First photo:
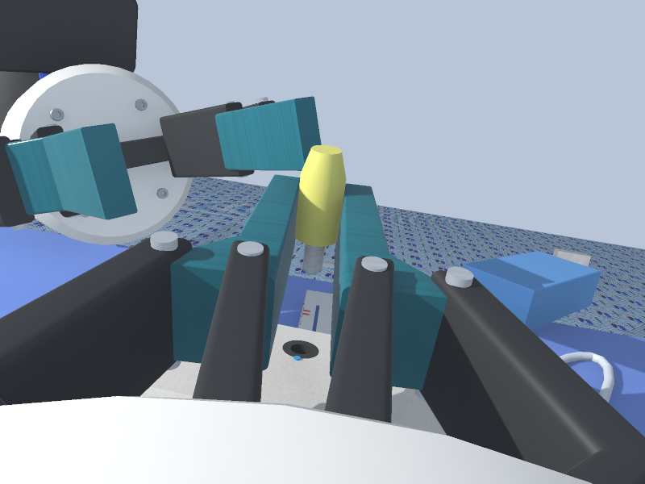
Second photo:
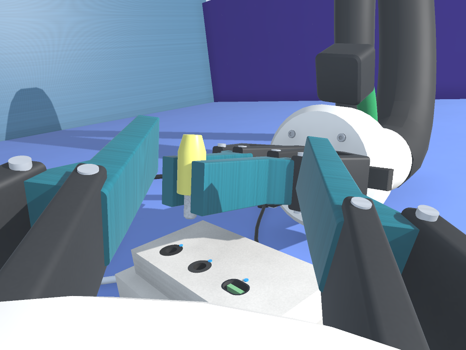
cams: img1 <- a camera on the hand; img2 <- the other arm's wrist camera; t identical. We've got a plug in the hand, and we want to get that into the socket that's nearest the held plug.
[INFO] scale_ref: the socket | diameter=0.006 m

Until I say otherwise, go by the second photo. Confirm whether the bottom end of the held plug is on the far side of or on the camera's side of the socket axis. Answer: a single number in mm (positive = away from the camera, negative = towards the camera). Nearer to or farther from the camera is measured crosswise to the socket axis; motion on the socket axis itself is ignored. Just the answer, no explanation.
-1
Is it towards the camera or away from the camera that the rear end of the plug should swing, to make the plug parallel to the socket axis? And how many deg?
Towards, 6°
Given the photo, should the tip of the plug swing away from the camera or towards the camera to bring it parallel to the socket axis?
Away
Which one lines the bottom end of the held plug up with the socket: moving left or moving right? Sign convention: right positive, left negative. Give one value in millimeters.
1
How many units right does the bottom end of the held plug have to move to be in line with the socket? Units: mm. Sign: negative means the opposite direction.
1
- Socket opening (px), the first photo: x=300, y=349
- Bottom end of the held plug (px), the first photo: x=311, y=271
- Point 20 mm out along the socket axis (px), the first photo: x=310, y=285
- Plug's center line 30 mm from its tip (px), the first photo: x=324, y=169
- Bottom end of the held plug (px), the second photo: x=190, y=218
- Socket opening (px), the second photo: x=199, y=266
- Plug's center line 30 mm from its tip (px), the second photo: x=192, y=147
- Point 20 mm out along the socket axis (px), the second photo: x=193, y=225
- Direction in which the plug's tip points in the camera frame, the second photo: [-0.05, 0.99, 0.15]
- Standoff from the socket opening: 24 mm
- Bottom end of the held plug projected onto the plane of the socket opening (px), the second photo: x=197, y=267
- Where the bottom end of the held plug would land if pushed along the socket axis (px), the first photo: x=300, y=347
